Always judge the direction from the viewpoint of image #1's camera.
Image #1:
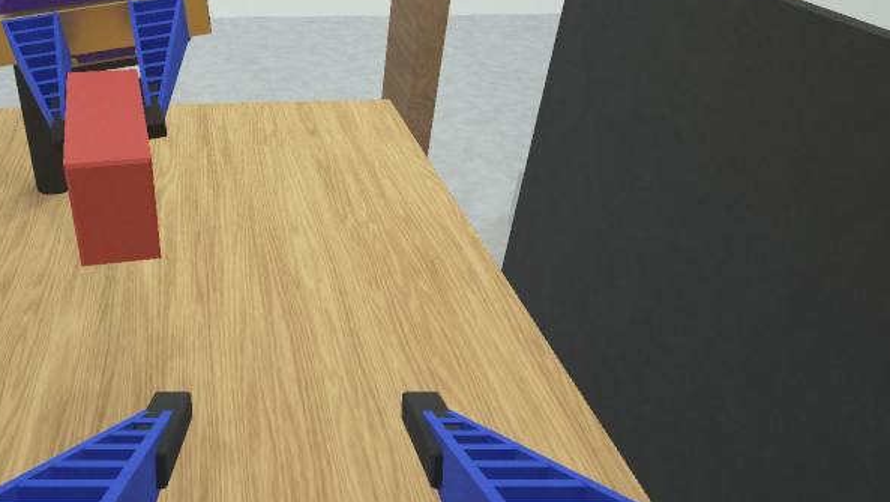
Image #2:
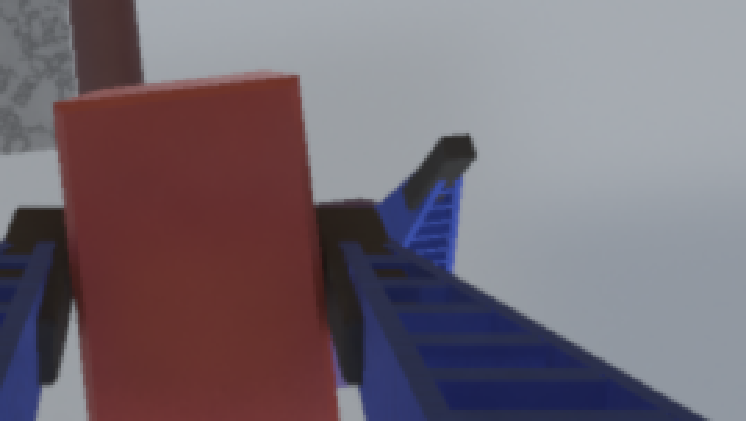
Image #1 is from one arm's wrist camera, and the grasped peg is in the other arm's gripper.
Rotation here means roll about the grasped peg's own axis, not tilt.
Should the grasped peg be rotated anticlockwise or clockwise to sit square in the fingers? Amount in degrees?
anticlockwise, 7°
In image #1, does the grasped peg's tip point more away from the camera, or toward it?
toward
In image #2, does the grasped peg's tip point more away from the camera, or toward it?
away
